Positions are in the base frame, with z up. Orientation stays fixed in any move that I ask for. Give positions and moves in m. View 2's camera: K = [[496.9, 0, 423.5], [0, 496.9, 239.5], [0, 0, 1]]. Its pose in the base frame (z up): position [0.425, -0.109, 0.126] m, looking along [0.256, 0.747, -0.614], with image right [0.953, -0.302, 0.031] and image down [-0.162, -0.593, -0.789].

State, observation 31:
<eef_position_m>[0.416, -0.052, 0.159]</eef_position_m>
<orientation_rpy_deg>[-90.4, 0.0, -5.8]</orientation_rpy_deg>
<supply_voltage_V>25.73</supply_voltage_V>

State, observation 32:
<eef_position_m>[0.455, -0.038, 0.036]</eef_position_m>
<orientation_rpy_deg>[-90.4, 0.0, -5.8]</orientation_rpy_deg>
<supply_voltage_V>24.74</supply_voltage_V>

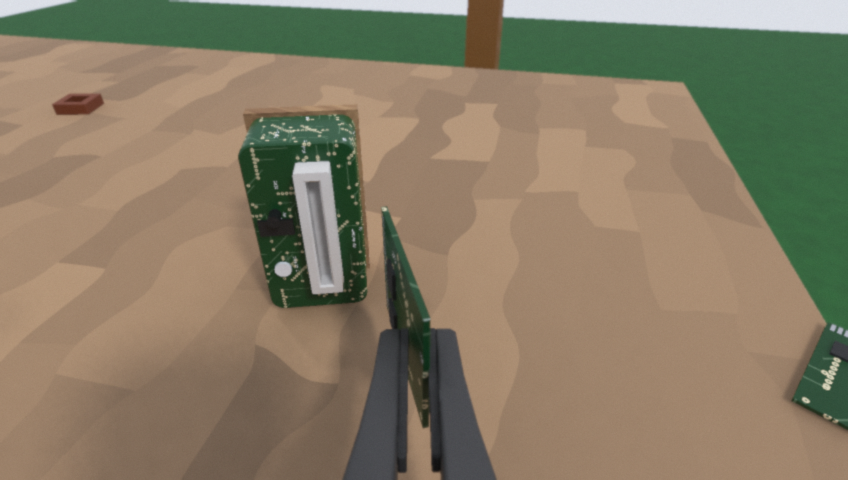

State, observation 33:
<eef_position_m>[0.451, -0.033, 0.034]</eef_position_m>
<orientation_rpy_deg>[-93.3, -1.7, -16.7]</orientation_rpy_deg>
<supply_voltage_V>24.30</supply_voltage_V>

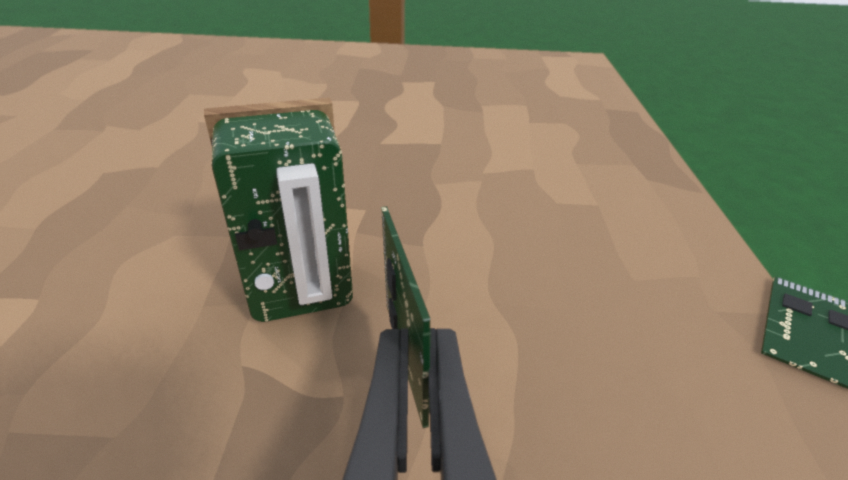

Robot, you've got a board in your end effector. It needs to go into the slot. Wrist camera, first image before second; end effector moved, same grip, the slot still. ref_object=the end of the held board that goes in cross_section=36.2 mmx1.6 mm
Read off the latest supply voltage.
24.30 V
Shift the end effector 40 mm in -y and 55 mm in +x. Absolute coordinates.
[0.506, -0.073, 0.034]
